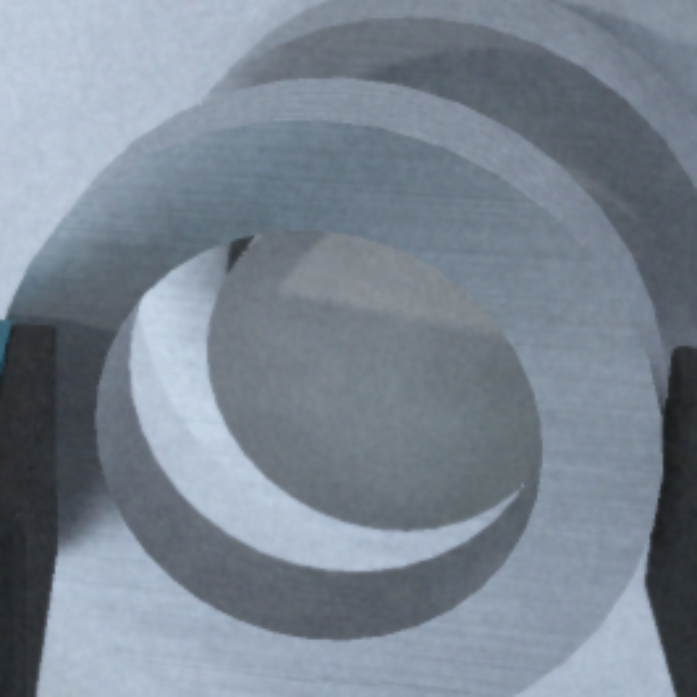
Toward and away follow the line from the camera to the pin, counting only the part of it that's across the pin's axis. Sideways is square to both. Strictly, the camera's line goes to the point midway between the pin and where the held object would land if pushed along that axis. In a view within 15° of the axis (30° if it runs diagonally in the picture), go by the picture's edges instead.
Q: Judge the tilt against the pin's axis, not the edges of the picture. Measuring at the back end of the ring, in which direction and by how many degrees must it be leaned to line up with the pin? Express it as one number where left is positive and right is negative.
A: +3°
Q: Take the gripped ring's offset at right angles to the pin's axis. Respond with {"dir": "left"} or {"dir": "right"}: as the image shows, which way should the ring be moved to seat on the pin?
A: {"dir": "right"}
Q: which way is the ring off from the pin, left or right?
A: left
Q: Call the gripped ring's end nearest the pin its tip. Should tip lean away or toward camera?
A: toward
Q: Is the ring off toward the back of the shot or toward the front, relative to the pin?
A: Toward the back
